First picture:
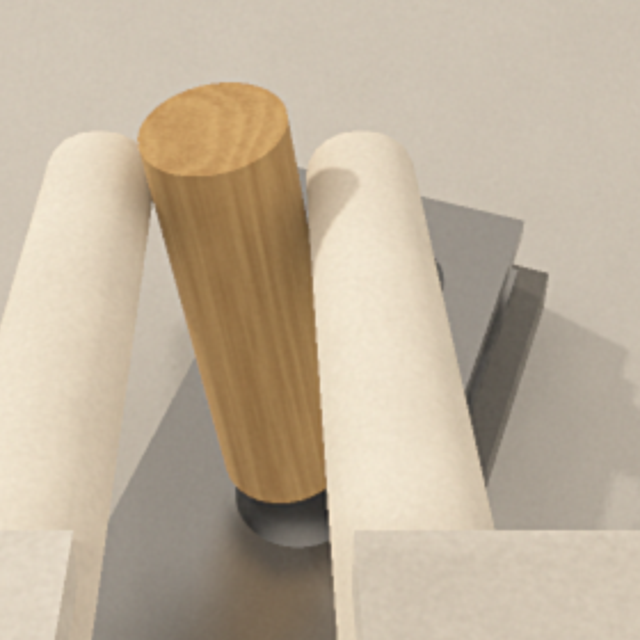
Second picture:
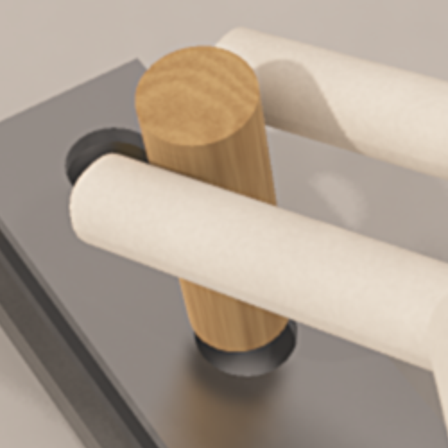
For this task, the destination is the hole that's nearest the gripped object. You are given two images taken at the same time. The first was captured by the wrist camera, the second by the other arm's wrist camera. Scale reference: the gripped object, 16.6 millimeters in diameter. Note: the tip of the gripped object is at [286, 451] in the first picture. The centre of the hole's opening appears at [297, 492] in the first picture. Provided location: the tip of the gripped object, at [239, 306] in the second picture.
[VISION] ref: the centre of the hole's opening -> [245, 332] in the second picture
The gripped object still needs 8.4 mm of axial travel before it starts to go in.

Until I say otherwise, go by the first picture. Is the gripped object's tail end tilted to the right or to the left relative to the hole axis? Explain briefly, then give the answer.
Bottom at [286, 451]
50 mm back along its center line: [219, 157]
If it were straight, that would be at [277, 175]
The difference has a component of 58.9 px to the left
At about 9.17 px/mm, that's 58.9 / 9.17 = 6.4 mm
Its tail end leans asin(6.4 / 50) = 7° that way, so its bottom points to the right
=> Left

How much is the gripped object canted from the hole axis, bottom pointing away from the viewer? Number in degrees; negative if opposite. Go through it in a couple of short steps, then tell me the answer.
If it were straight, the gripped object would be seen about 36° from end-on
It's seen about 41° from end-on
Its tail end leans 41 - 36 = 5° away from the viewer, so its bottom points toward the viewer
=> -5

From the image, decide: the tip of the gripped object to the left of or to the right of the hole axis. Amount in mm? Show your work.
Bottom at [286, 451], hole at [297, 492]
Gap along the axis ≈ 8.4 mm
Pushed straight in, it lands at [288, 488]
Its miss has a component of 9.5 px to the left
Scale that way ≈ 7.38 px/mm
Offset = 9.5 / 7.38 = 1.3 mm
=> Left, 1.3 mm

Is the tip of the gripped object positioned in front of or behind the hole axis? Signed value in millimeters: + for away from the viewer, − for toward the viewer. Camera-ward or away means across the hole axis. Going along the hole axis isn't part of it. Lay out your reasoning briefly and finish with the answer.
The first picture: bottom at [286, 451], hole at [297, 492]
The second picture: bottom at [239, 306], hole at [245, 332]
Let g be the gap along the axis, d the offset away from the first picture's camera, and s the offset to the right in the first picture
s ≈ -1.3 mm
In the first picture it looks 5.2 mm out along the axis: 0.56 g + 0.83 d = 5.2
In the second picture it looks -1.2 mm across the axis (right is positive): -0.85 d + 0.53 s = -1.2
Solving: g = 8.4 mm, d = 0.6 mm
=> 0.6
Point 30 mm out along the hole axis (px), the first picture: [294, 349]
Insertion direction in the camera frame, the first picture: [0.03, 0.73, 0.68]
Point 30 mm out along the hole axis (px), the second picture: [253, 219]
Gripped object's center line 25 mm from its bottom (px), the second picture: [221, 218]
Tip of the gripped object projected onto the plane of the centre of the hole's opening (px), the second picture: [238, 335]

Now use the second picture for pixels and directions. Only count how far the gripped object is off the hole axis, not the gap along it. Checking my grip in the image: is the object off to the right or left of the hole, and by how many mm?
Left, 1.3 mm

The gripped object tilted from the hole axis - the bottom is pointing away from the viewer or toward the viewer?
Away

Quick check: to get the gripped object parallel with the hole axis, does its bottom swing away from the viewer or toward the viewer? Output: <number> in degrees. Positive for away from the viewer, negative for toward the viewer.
-4
